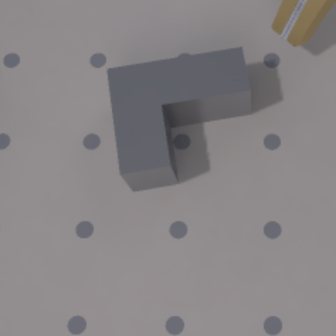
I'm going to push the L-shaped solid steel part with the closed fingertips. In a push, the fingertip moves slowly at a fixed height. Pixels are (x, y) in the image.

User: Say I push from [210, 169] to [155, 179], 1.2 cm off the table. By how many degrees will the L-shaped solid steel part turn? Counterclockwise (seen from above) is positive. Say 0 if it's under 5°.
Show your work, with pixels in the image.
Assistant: In the image, it goes mostly left.
The center of mass is at [171, 110].
The push's line passes below the center of mass.
Pushing left, below the center of mass, turns it clockwise.
Answer: -23
